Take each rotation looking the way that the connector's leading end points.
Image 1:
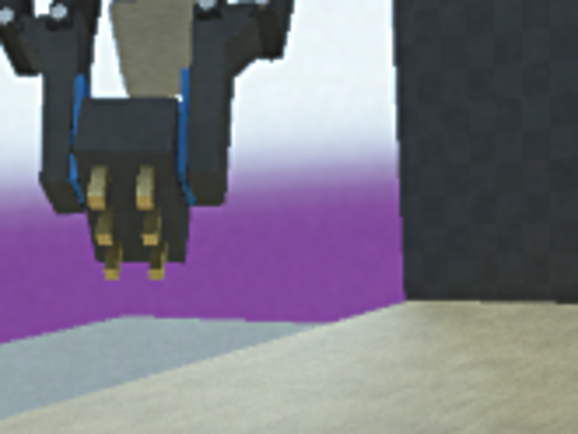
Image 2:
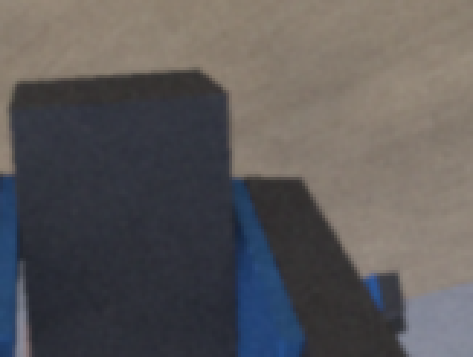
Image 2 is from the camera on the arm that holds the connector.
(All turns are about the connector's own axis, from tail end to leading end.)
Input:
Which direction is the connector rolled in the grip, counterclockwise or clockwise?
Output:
Counterclockwise
